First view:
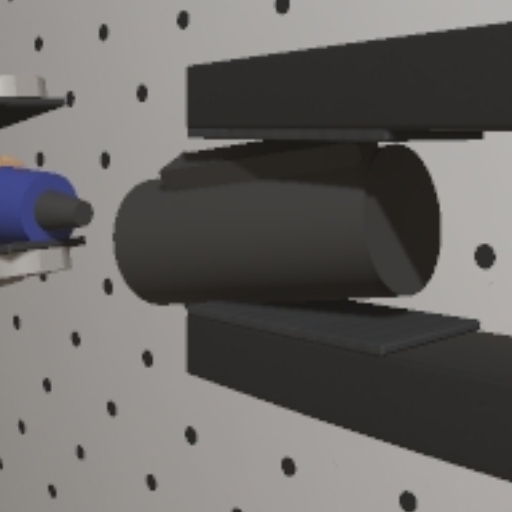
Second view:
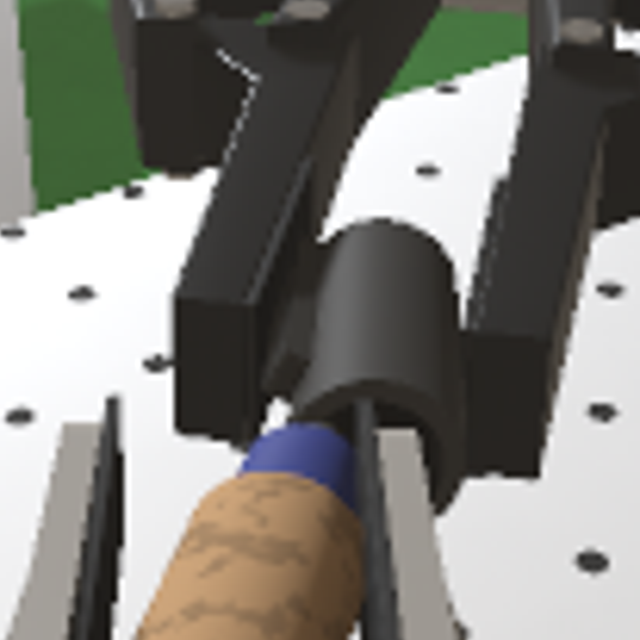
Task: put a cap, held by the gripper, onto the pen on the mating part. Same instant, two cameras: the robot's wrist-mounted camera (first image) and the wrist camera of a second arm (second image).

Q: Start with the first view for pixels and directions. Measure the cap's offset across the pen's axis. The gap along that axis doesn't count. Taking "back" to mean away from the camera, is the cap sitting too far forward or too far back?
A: too far back
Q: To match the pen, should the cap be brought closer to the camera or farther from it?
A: Closer
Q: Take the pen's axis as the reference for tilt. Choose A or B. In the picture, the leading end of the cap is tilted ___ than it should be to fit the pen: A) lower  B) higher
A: A
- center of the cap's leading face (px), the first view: (157,242)
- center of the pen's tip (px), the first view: (83,213)
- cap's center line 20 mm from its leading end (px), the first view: (293,230)
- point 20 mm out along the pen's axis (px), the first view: (210,225)
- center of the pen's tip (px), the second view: (321,439)
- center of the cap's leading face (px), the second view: (374,462)
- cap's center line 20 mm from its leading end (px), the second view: (378,351)
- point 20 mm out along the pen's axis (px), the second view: (364,326)
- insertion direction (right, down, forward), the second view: [-0.22, 0.43, -0.87]
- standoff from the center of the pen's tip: 6.9 mm
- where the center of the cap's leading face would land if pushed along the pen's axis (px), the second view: (360,506)
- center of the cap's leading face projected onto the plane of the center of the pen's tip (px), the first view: (117,237)
